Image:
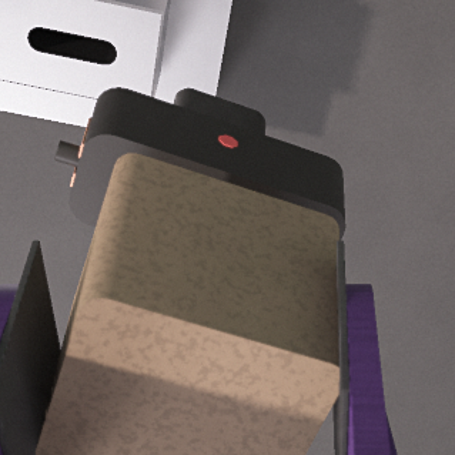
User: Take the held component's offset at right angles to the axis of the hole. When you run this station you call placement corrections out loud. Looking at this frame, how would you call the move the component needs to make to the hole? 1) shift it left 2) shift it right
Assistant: 1

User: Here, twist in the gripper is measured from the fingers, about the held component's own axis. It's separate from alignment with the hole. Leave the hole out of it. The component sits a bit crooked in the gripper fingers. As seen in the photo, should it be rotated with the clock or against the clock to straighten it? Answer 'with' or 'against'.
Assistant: against

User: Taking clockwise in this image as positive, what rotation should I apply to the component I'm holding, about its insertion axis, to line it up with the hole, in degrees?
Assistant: -9°
